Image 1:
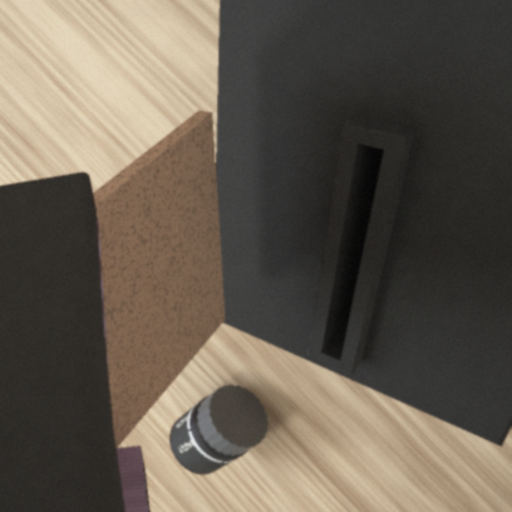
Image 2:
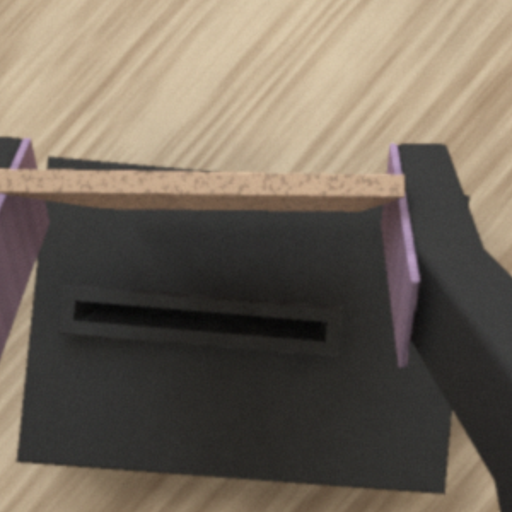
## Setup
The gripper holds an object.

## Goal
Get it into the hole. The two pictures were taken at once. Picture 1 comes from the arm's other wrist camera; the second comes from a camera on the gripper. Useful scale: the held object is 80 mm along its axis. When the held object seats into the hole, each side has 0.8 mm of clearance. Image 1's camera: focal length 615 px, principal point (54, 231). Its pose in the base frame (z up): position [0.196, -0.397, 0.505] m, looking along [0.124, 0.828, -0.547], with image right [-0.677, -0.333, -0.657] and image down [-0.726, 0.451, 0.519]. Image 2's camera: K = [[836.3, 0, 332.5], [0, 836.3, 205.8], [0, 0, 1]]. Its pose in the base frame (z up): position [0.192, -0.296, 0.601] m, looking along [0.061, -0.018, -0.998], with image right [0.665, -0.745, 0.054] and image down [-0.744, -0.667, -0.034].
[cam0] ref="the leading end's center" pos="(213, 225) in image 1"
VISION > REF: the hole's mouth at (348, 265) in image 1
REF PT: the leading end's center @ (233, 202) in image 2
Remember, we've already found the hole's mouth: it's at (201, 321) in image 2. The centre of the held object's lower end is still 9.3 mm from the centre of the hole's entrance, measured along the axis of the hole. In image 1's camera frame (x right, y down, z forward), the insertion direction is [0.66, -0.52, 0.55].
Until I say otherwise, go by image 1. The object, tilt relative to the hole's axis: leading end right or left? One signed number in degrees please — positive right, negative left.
0
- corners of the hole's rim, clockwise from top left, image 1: (357, 143), (384, 149), (340, 361), (321, 352)
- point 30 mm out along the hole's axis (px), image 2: (187, 335)
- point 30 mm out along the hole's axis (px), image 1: (293, 342)
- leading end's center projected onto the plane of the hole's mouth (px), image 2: (235, 204)
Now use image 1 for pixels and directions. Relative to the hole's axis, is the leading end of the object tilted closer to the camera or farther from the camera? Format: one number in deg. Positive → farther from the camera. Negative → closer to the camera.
0
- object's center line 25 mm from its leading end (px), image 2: (226, 198)
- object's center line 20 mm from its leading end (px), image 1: (170, 268)
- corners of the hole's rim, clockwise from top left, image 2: (75, 300), (327, 321), (325, 341), (72, 320)
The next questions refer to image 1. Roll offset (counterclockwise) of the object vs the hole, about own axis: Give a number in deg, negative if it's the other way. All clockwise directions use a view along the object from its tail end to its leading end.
5
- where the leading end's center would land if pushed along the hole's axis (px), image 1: (231, 207)
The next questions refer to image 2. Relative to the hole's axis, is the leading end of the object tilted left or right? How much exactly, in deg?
0°
